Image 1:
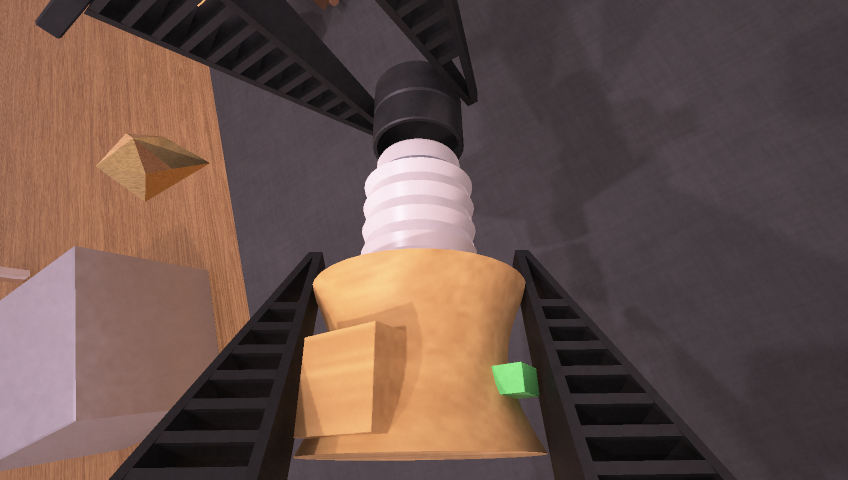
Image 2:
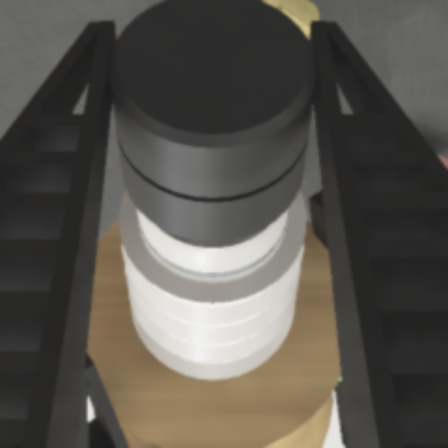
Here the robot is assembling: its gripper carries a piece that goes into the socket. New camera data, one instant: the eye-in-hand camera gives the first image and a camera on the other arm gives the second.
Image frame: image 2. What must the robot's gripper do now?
It's lined up and straight, so guide it straight in.
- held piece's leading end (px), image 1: (418, 164)
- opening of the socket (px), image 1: (418, 149)
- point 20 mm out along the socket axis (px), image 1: (418, 204)
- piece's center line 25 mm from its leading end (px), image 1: (418, 237)
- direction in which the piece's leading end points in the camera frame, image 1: [-0.01, -0.89, 0.46]
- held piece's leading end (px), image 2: (212, 181)
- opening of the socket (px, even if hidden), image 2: (212, 161)
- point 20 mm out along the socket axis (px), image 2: (212, 229)
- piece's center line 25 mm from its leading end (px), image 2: (212, 260)
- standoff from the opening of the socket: 6 mm
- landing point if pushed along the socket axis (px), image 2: (212, 161)
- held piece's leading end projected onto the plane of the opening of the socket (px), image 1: (418, 149)
